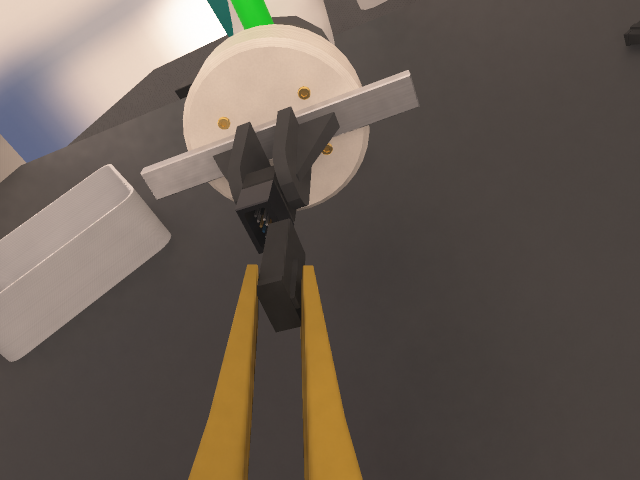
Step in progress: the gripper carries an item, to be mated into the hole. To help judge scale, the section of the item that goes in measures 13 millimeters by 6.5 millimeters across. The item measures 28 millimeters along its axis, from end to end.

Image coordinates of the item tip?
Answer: (287, 239)

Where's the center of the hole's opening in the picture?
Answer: (263, 228)

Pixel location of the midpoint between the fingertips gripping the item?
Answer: (279, 289)

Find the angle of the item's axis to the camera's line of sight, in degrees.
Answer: 34

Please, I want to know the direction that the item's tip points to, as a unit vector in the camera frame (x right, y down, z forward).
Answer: [0.03, -0.56, 0.83]

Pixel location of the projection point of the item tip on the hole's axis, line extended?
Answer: (255, 260)

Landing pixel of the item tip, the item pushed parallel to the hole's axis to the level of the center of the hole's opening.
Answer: (292, 208)

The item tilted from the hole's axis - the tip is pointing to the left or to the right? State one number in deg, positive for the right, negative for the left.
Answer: -1

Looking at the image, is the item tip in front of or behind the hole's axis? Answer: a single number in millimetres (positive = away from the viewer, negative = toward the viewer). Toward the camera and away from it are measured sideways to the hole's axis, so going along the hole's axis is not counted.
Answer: -9.0

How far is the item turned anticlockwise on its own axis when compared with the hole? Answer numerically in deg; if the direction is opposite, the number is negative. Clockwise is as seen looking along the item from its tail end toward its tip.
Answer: -2

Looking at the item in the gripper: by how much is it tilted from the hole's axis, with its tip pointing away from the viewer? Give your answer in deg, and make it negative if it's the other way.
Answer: 1

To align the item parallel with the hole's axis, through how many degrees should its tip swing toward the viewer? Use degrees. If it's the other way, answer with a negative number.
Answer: 1

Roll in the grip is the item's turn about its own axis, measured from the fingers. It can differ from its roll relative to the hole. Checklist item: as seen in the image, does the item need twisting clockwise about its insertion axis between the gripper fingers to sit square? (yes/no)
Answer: Yes

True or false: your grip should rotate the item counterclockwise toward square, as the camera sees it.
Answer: False
